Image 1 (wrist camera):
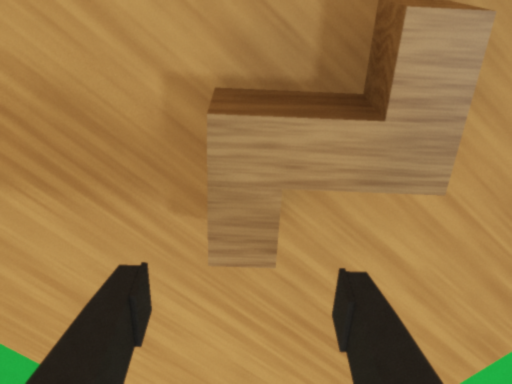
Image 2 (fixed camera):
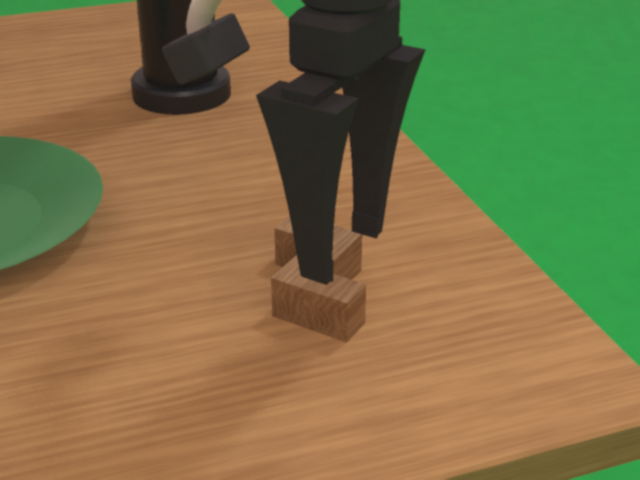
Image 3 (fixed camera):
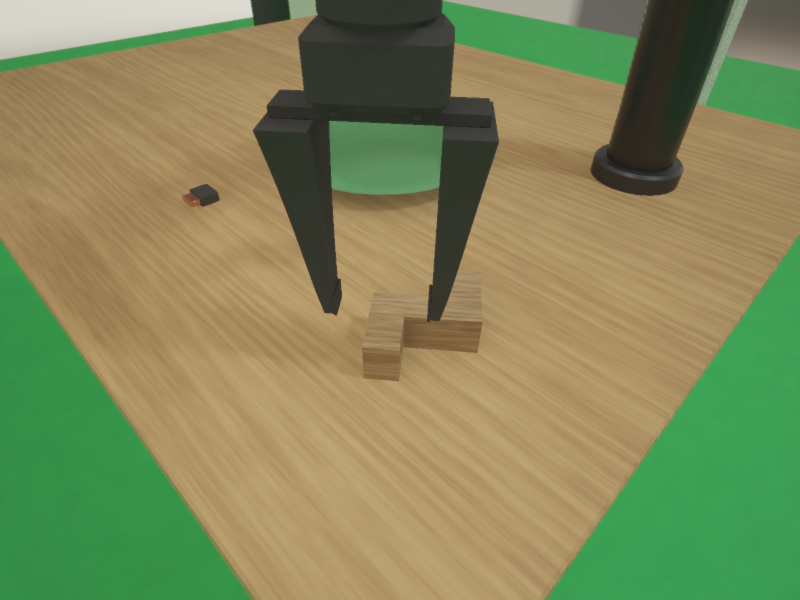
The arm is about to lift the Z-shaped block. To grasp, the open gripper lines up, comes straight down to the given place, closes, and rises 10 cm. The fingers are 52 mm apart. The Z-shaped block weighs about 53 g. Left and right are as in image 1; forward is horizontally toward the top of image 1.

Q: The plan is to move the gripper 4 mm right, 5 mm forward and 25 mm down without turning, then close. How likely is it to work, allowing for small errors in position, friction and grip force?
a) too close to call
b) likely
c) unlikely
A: a

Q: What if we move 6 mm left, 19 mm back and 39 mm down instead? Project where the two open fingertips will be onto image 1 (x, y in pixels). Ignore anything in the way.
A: [161, 258] and [298, 262]
